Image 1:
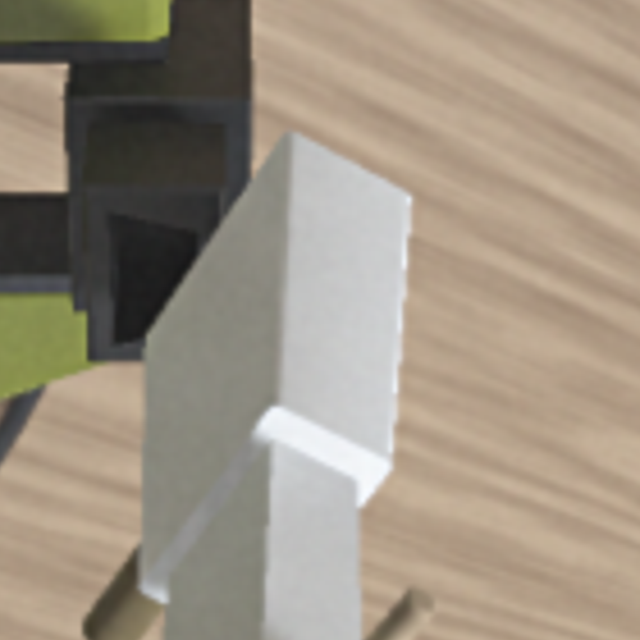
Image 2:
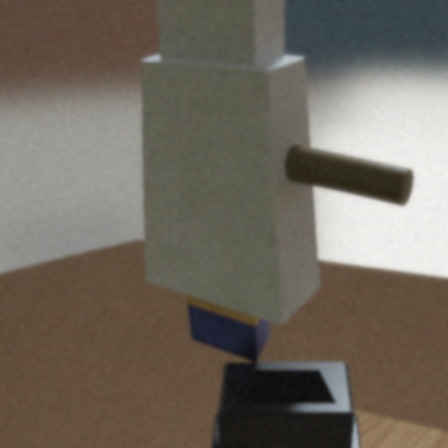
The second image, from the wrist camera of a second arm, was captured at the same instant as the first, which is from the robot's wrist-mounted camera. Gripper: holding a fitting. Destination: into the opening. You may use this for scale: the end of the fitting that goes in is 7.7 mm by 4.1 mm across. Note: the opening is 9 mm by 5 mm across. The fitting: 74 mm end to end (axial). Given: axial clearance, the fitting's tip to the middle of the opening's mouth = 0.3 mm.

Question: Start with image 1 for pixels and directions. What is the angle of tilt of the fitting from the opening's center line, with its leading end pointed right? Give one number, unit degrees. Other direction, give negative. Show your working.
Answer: Leading end at (277, 205)
30 mm back along its center line: (260, 562)
If it were straight, that would be at (289, 562)
The difference has a component of 29.8 px left
At about 23.68 px/mm, that's 29.8 / 23.68 = 1.3 mm
Its rear end leans asin(1.3 / 30) = 2° that way, so its leading end points right
Answer: 2
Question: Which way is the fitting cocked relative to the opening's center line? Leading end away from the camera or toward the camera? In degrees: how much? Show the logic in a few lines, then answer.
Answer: If it were straight, the fitting would be seen about 30° from end-on
It's seen about 30° from end-on
Its rear end leans 30 - 30 = 0°
Answer: 0°
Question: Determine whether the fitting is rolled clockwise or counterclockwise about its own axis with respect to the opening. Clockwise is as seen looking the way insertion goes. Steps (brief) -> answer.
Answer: Across its leading end, its midline runs from (245, 188) to (310, 222)
Matched to the opening, that would run from (240, 204) to (315, 206)
So it's rolled about 30° clockwise
Answer: clockwise
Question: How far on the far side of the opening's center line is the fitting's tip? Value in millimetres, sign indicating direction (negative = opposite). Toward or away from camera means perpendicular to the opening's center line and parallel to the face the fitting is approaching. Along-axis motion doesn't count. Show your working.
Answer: Image 1: leading end at (277, 205), opening at (155, 280)
Image 2: leading end at (234, 341), opening at (286, 385)
Let g be the gap along the axis, d the offset away from image 1's camera, and s the offset to the right in image 1
s ≈ 6.7 mm
In image 1 it looks -4.5 mm out along the axis: 0.53 g + 0.84 d - 0.05 s = -4.5
In image 2 it looks 4.4 mm out along the axis: 0.79 g - 0.01 d + 0.62 s = 4.4
Solving: g = 0.2 mm, d = -5.1 mm
Answer: -5.1
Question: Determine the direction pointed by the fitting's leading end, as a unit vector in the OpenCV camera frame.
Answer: [0.06, -0.58, 0.81]
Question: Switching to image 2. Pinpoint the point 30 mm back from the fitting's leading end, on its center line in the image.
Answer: (220, 30)
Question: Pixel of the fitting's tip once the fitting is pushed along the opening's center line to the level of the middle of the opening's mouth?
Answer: (234, 343)
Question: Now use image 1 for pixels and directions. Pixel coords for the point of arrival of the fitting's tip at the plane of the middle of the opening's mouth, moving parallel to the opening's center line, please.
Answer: (277, 202)
